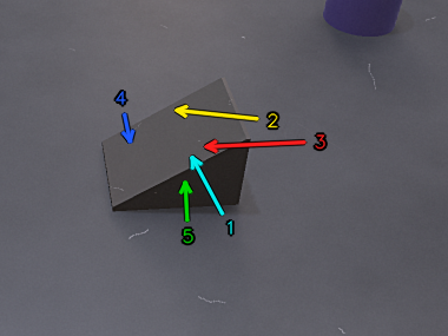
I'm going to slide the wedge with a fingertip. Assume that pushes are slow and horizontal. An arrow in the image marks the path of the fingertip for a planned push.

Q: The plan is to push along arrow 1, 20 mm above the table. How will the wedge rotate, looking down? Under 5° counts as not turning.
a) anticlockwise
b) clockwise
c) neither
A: c
